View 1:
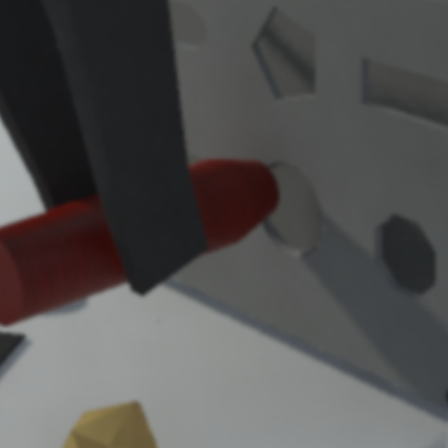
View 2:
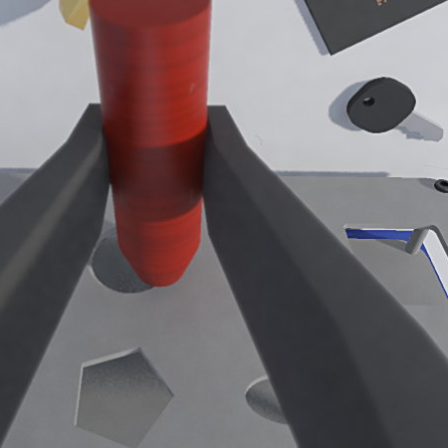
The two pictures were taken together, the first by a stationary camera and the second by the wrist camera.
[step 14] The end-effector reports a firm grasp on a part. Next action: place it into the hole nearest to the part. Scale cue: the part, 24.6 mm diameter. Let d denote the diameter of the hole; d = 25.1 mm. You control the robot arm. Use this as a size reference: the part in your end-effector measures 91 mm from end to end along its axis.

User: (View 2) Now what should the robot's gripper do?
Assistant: Move the part 10 mm left and 5 mm away from the camera. Then slide it straight in.
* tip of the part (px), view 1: [259, 188]
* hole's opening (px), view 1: [288, 209]
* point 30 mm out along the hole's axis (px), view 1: [206, 241]
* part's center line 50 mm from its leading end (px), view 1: [121, 235]
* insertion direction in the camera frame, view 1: [0.79, -0.32, 0.53]
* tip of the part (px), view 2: [160, 264]
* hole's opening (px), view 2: [129, 257]
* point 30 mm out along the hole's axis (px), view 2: [126, 192]
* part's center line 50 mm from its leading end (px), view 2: [155, 148]
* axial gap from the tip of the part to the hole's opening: 2 mm
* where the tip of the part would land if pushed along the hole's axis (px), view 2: [160, 268]
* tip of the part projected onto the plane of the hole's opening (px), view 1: [264, 186]
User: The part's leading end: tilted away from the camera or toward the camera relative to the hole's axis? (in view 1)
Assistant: away
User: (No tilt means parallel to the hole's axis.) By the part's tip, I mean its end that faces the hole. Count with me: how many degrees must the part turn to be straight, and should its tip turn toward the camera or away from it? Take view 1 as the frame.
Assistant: 2 degrees, toward the camera.
